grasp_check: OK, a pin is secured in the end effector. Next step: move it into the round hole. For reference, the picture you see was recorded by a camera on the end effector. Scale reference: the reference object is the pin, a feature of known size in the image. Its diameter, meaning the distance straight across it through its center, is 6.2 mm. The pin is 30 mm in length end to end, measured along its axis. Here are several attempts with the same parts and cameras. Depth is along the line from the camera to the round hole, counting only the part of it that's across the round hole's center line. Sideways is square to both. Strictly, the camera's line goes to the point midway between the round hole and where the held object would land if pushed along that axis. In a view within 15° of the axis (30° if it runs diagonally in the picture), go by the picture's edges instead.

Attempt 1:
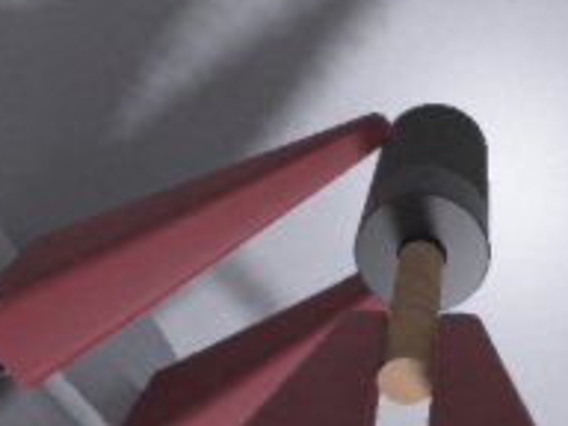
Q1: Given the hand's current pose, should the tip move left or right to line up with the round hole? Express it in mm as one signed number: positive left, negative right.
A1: 0
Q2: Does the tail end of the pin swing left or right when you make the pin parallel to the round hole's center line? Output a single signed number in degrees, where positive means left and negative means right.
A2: 0
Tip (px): (420, 261)

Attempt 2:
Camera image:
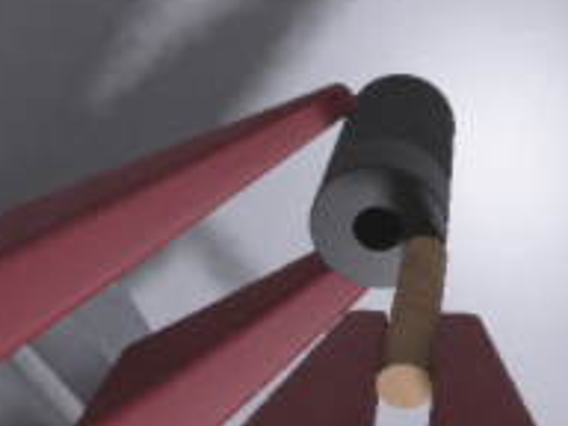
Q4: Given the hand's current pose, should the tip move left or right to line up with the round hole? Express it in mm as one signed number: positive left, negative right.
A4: 7
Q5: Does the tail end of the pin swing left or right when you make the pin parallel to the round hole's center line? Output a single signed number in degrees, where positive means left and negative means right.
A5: -1
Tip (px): (425, 255)

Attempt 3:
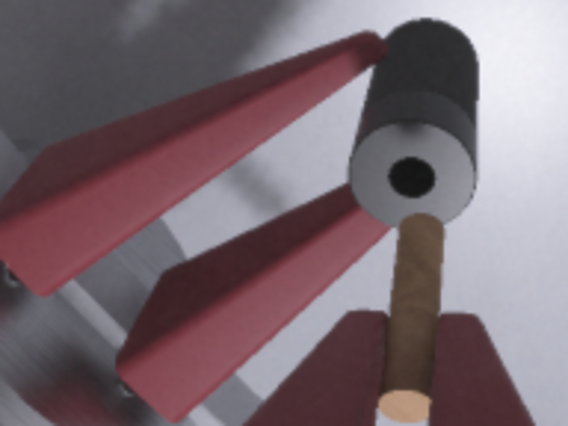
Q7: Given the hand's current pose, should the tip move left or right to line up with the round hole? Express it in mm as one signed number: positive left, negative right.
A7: 2
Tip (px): (421, 230)

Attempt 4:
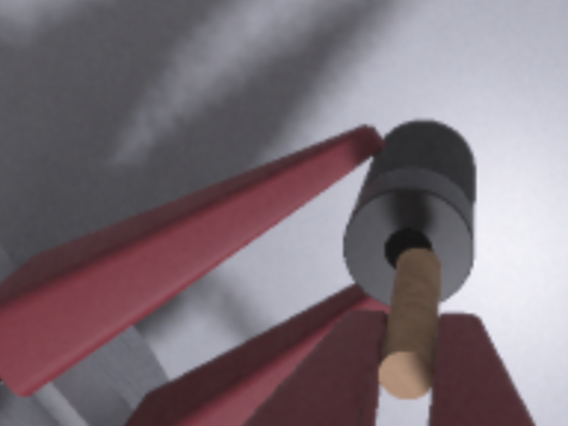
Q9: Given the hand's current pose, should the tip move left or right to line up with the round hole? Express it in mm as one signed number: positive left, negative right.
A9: 2
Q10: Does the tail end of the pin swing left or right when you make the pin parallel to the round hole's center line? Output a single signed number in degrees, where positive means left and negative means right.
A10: 1
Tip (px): (418, 268)

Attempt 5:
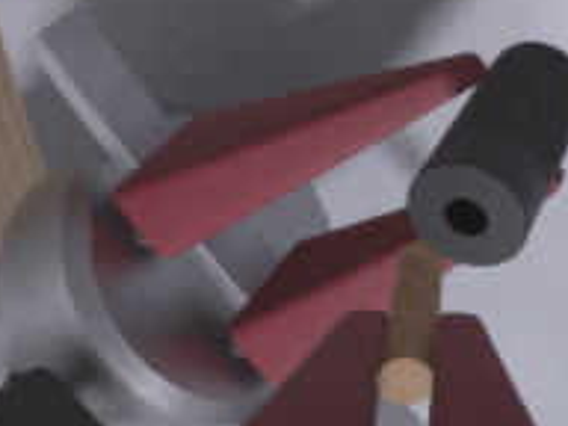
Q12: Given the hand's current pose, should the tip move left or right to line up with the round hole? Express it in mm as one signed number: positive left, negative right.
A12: -2
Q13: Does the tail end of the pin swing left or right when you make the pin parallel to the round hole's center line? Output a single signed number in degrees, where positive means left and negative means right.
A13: 11
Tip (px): (421, 261)

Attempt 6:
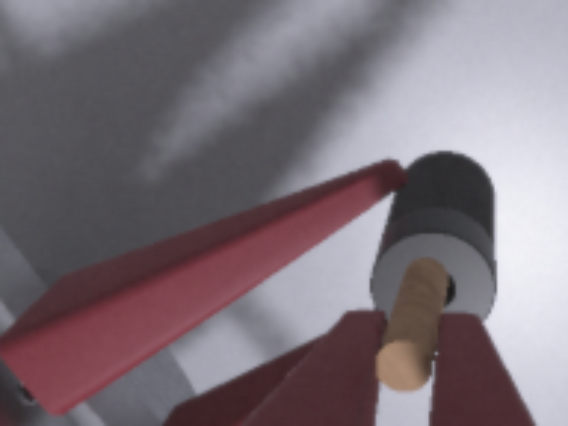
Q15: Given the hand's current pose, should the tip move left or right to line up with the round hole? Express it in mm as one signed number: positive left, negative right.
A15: -1
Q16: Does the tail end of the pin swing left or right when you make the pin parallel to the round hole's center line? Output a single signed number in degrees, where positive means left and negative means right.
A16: -2
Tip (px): (425, 278)

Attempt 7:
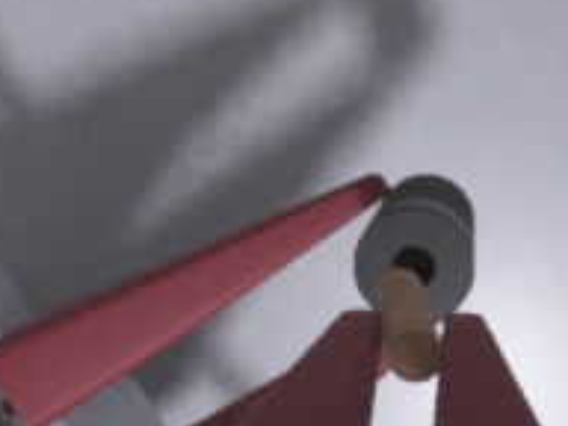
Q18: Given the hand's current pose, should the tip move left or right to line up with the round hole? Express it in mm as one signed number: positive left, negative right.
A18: -1
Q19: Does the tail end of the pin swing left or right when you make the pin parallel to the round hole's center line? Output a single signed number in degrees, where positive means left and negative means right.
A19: 8
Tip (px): (399, 290)

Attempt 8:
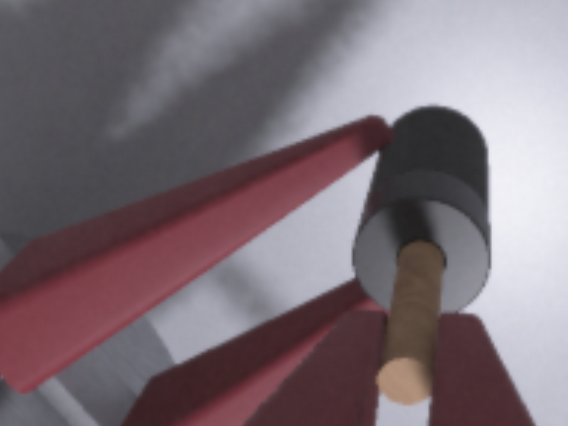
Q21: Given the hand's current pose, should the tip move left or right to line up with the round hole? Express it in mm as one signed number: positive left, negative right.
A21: 0
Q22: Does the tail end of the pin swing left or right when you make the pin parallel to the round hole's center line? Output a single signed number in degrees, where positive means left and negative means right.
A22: 0
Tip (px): (421, 261)
